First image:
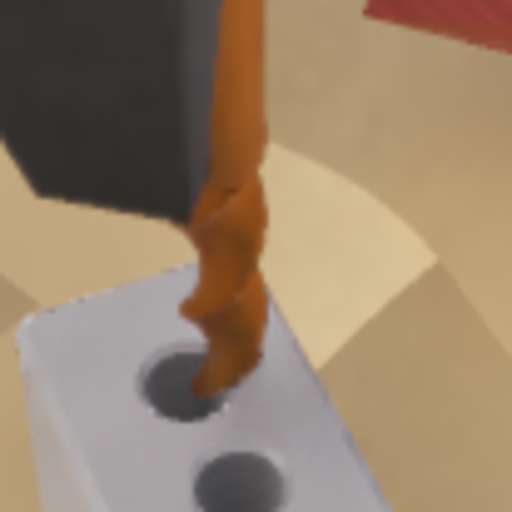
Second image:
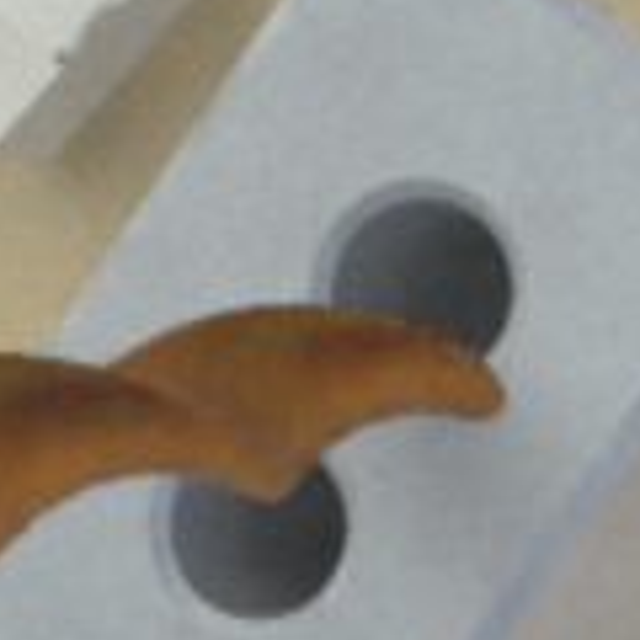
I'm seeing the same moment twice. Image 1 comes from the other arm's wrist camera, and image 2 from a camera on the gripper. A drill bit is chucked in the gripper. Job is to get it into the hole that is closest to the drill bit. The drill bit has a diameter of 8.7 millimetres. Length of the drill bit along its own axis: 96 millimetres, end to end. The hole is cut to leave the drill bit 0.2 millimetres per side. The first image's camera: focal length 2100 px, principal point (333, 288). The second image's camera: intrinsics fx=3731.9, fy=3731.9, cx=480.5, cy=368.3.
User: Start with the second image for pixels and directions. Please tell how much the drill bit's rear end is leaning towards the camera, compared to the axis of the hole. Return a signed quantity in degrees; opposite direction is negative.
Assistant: -13
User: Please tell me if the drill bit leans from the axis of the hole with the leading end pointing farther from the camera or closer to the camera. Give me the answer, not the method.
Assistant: closer
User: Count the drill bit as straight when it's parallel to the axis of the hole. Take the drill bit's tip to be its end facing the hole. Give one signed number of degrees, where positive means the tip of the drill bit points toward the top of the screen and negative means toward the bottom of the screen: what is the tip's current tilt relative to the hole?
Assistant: 12
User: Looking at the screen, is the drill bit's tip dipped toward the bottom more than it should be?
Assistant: No
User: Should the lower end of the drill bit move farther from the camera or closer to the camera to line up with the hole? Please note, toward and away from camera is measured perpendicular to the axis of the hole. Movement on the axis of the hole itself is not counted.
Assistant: farther
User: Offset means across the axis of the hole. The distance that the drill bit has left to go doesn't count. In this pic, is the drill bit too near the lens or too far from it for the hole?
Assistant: Too near
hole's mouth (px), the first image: (188, 381)
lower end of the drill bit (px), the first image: (227, 370)
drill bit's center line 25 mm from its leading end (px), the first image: (221, 279)
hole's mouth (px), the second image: (417, 290)
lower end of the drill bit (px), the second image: (431, 368)
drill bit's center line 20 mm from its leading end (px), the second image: (192, 417)
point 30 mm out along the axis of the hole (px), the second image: (213, 235)
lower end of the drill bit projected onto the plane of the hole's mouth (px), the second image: (447, 371)
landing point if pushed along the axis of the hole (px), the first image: (227, 386)
